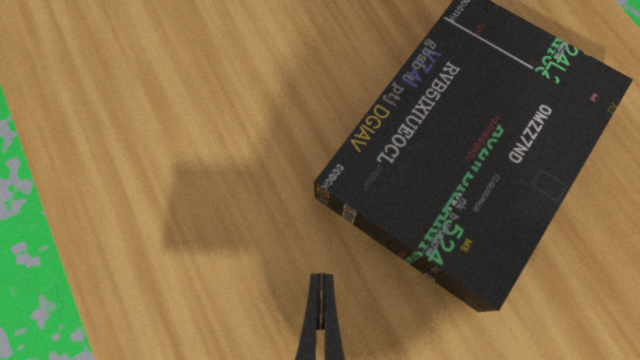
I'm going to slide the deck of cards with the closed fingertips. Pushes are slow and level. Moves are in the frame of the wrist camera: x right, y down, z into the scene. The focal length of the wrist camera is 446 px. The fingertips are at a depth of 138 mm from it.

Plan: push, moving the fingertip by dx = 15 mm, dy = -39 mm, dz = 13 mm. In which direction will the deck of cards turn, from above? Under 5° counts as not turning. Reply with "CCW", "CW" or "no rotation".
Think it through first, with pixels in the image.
The push goes from (321, 278) to (367, 153).
In the image, it goes mostly up.
The center of mass is at (470, 139).
The push's line passes left of the center of mass.
Pushing up, left of the center of mass, turns it clockwise.
Answer: CW

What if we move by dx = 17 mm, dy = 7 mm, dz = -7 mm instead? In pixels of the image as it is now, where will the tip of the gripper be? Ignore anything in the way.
(379, 307)

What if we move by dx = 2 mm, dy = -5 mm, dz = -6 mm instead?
(328, 265)

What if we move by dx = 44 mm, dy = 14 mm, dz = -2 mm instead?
(467, 325)
